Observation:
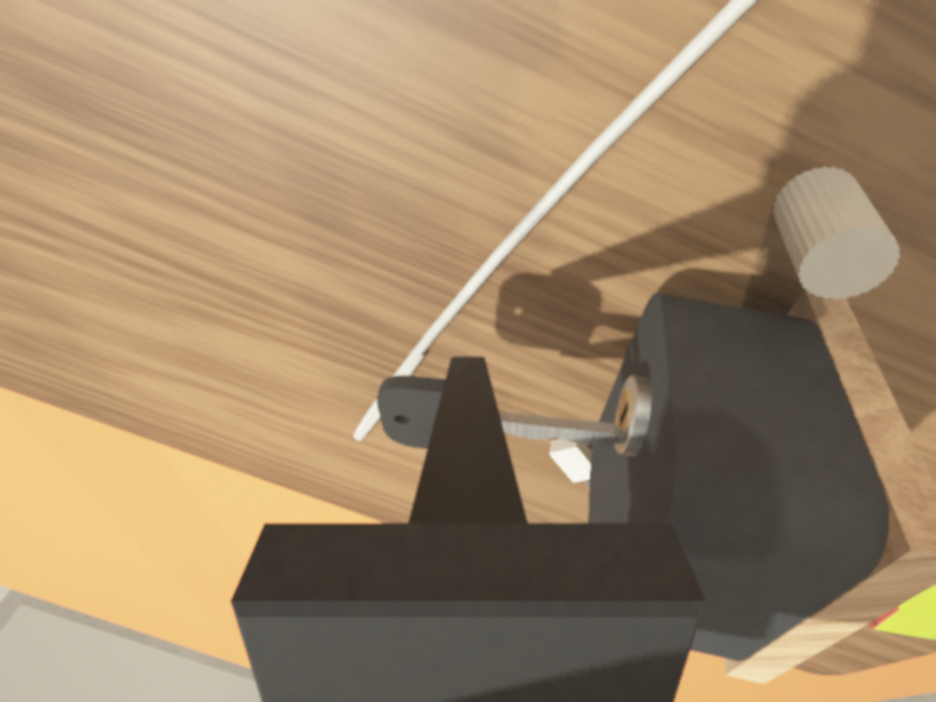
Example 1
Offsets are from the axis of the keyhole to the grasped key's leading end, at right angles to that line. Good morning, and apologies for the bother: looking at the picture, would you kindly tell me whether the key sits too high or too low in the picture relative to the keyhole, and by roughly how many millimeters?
Too low, by 5.5 mm
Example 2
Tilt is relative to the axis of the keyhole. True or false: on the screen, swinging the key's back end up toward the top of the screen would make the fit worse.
False
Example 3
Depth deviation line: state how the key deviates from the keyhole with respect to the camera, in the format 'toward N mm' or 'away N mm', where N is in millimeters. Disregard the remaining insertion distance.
toward 3.6 mm
